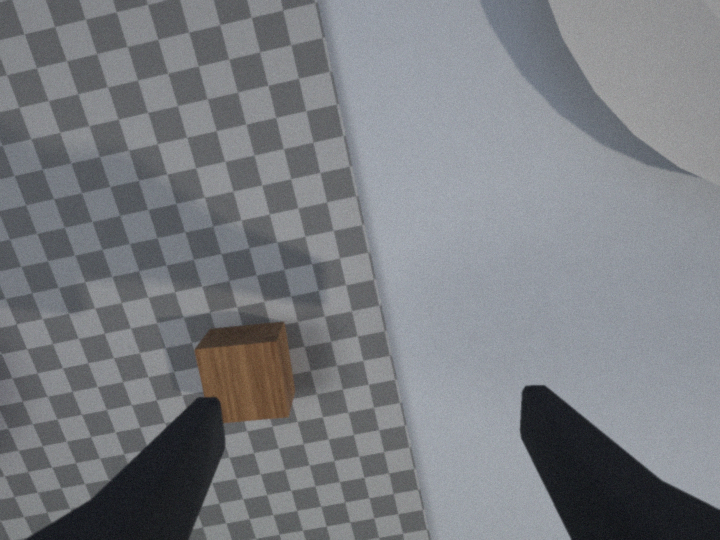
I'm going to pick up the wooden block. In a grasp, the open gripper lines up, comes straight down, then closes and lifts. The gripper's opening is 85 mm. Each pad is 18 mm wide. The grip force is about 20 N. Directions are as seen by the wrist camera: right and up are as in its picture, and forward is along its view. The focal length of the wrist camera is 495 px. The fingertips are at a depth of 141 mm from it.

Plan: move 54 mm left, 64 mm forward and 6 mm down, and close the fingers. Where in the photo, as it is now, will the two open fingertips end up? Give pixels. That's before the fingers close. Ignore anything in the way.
[136, 388] and [340, 380]

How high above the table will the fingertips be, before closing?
8 mm

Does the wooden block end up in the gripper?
Yes.
